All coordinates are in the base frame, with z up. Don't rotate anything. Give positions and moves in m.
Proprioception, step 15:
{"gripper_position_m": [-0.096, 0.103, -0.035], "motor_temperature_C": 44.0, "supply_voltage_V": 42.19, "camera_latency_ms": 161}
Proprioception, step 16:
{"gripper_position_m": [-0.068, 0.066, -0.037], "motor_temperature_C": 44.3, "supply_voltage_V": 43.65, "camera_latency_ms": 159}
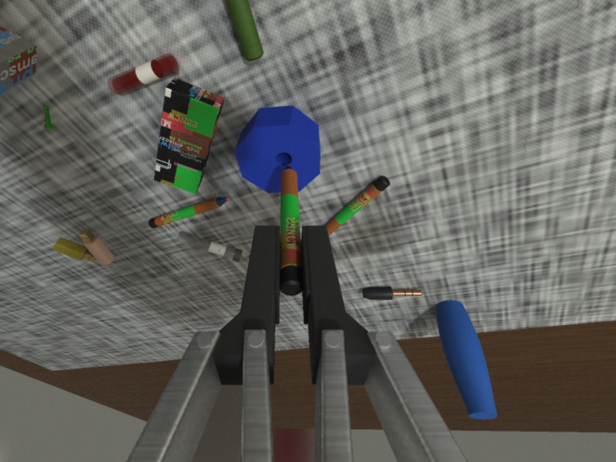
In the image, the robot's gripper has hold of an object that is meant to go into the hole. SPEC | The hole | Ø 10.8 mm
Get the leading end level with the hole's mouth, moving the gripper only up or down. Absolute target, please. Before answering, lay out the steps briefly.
Now at [-0.068, 0.066, -0.037]
Move by [0.000, 0.000, -0.010]
x: -0.068 + 0.000 = -0.068
y: 0.066 + 0.000 = 0.066
z: -0.037 - 0.010 = -0.047
=> [-0.068, 0.066, -0.047]
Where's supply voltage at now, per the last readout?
43.65 V
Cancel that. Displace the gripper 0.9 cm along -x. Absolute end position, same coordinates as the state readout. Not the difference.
[-0.077, 0.066, -0.037]
